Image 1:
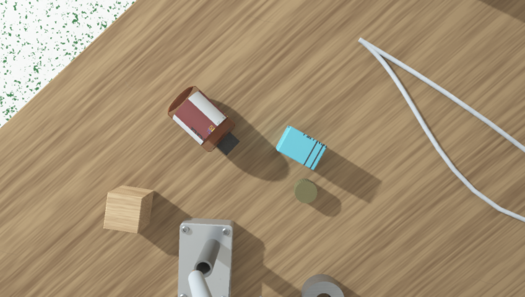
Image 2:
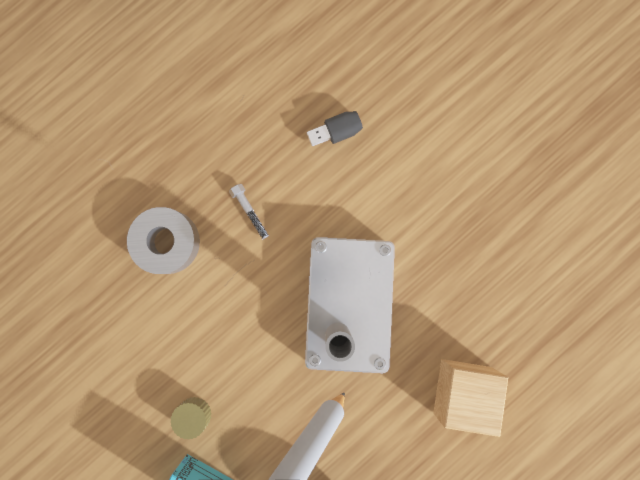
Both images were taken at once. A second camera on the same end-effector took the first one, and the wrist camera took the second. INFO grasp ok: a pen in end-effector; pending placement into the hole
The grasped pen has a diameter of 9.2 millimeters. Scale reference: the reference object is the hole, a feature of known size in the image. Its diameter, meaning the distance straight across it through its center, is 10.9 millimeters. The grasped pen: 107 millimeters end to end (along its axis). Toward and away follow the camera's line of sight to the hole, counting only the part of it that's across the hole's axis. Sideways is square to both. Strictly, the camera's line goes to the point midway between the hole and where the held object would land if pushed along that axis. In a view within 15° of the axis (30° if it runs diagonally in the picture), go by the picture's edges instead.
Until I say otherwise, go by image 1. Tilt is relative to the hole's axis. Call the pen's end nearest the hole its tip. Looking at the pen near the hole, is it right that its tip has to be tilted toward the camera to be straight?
Yes
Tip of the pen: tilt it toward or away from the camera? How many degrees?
Toward, 16°
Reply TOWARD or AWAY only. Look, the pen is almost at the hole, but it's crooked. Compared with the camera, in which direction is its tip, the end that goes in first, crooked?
AWAY
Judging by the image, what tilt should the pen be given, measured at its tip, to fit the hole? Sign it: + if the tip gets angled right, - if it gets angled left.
11°
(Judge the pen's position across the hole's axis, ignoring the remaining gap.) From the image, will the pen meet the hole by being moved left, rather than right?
No
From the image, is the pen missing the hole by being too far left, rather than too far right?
Yes
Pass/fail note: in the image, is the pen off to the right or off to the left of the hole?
Off to the left
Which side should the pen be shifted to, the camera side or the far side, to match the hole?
The far side, 13.1 mm.
